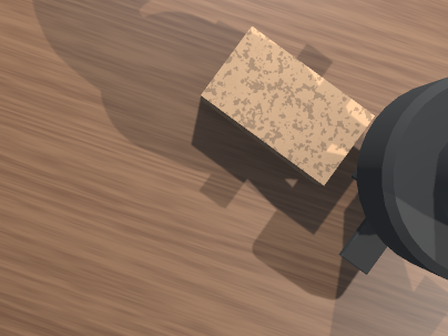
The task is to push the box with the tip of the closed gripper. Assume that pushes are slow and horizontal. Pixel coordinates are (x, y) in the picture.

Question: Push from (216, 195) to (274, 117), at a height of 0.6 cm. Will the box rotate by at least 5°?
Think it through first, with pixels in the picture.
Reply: In the picture, it goes mostly up.
The center of mass is at (284, 107).
The push's line passes through the center of mass.
Pushing up, through the center of mass, slides it with almost no turn.
Answer: No
